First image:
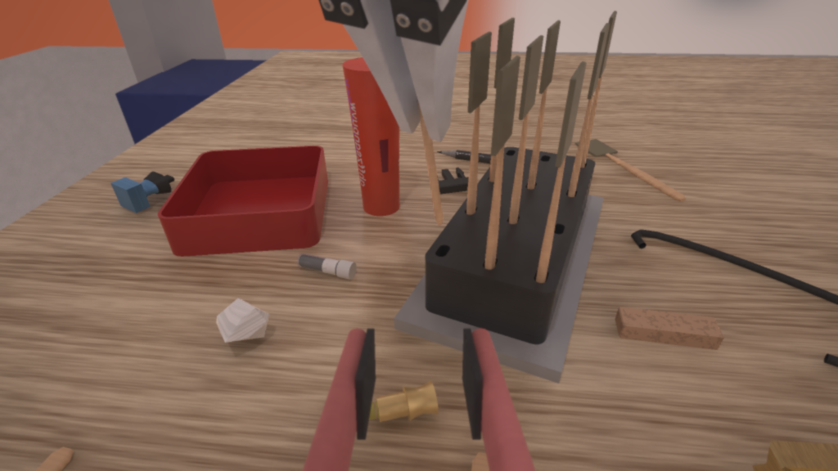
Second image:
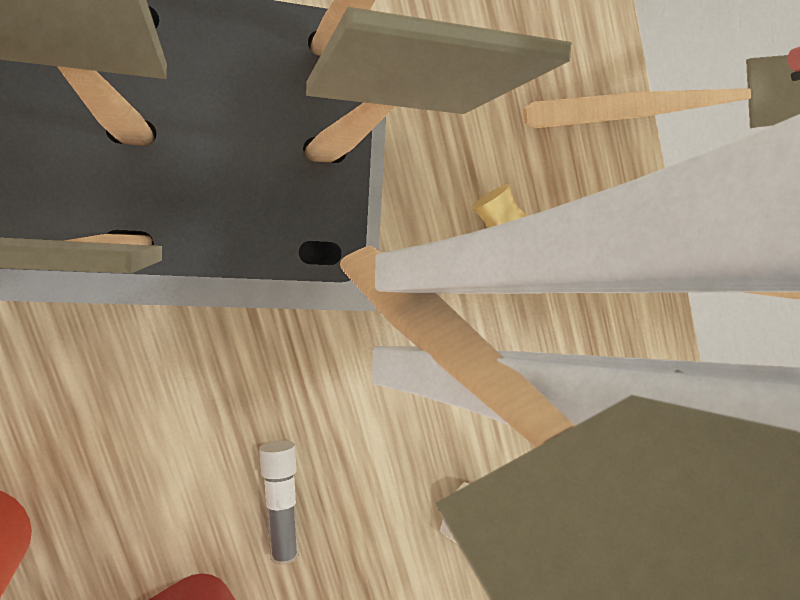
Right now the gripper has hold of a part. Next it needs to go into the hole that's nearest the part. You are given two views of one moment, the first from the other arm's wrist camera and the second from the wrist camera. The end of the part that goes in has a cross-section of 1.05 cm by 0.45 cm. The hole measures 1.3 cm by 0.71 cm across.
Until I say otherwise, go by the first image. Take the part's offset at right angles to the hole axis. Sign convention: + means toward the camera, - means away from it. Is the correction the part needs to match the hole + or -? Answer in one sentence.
The correction is -.
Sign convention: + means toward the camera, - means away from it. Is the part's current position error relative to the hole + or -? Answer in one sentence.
The error is +.
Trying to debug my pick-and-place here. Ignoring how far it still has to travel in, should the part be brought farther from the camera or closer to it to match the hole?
Farther
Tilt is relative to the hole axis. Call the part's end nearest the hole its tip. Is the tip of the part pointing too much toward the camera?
Yes
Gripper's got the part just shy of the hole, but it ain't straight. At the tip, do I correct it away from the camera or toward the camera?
Away
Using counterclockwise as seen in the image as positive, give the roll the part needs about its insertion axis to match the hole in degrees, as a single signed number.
-29
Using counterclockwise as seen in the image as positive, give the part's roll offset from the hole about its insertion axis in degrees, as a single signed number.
29
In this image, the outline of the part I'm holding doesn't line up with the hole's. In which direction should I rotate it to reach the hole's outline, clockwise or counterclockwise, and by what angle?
Clockwise, 29°.
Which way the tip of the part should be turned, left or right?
It should be turned to the left.
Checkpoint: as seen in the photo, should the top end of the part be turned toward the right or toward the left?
right
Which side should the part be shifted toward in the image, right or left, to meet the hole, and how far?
Right, 2.1 mm
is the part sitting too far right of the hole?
no
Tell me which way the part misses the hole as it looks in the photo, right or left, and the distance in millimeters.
Left, 2.1 millimeters
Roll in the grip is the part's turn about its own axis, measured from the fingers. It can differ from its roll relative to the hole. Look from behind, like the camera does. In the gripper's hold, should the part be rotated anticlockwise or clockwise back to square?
It should be rotated clockwise by 29 degrees.
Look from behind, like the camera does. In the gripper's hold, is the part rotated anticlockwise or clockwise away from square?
It's rotated anticlockwise by 29 degrees.
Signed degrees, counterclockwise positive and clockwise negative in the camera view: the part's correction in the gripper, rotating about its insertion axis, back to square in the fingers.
-29°
